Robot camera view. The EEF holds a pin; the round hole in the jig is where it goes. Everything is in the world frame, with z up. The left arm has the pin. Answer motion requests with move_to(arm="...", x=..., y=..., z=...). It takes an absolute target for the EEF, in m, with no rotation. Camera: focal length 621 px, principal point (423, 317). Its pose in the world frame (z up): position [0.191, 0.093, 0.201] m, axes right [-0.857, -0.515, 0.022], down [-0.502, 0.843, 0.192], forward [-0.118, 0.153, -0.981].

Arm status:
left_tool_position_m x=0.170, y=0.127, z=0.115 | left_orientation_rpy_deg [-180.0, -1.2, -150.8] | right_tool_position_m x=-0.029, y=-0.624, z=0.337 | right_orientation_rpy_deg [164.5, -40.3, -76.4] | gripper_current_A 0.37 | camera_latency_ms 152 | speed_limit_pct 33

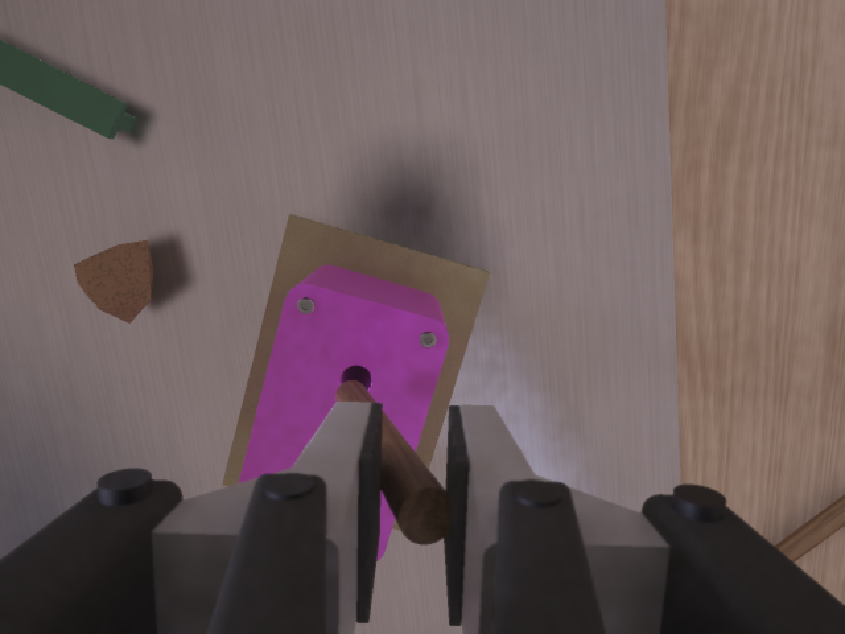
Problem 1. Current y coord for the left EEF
0.127

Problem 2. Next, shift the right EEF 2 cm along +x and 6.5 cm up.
move_to(arm="right", x=-0.009, y=-0.624, z=0.402)
